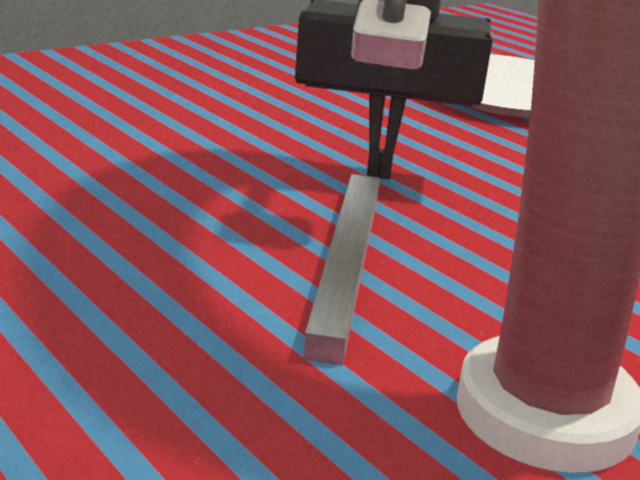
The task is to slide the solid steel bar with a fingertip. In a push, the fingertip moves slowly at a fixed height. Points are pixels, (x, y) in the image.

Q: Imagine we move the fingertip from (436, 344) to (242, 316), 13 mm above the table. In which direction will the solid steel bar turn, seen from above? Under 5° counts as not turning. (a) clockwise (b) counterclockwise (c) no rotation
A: a
